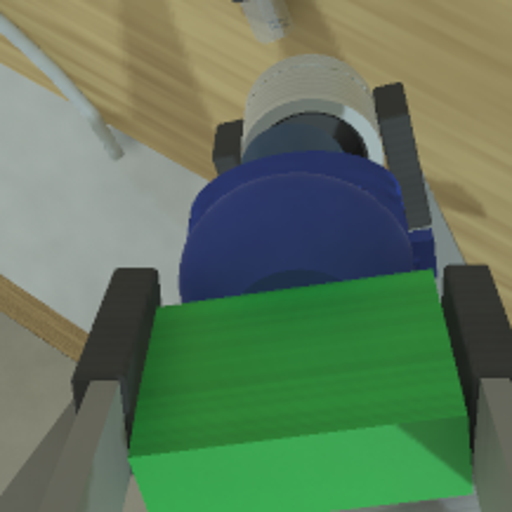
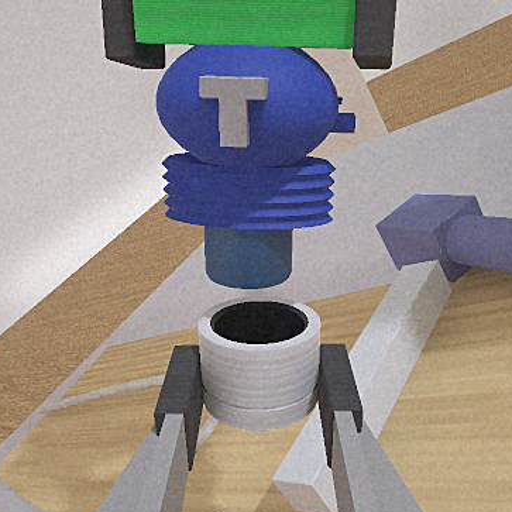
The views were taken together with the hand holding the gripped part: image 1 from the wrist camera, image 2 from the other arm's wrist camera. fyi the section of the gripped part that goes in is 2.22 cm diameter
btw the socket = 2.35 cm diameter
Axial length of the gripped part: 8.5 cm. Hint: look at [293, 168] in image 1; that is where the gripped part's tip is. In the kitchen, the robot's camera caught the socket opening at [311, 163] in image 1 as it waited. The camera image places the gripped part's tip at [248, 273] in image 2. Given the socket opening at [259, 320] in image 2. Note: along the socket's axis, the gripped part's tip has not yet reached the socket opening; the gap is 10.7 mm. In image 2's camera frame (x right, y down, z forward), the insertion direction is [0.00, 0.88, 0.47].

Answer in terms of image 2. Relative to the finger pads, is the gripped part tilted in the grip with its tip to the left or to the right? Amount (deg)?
left, 2°
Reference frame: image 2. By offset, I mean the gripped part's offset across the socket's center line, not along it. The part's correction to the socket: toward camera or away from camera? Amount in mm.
Toward camera, 5.9 mm.
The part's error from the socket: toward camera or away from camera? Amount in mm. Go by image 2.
Away from camera, 5.9 mm.
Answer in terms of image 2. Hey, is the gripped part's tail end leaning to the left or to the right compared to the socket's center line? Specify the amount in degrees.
right, 1°
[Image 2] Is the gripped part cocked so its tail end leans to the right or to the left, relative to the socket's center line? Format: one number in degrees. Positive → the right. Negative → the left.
1
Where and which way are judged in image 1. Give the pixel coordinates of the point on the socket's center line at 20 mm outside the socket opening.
[313, 212]
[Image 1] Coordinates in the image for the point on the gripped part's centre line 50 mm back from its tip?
[298, 316]
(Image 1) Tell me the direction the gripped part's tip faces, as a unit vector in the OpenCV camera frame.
[-0.02, -0.57, 0.82]
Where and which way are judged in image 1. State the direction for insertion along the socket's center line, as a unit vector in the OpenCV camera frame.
[0.00, -0.59, 0.81]
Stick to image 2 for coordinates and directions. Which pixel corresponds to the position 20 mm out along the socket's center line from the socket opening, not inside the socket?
[257, 246]
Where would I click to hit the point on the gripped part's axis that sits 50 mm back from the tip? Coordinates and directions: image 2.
[248, 58]
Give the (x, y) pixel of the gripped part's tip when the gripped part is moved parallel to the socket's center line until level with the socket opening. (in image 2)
[249, 311]
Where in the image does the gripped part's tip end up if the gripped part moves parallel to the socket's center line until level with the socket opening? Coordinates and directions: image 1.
[293, 143]
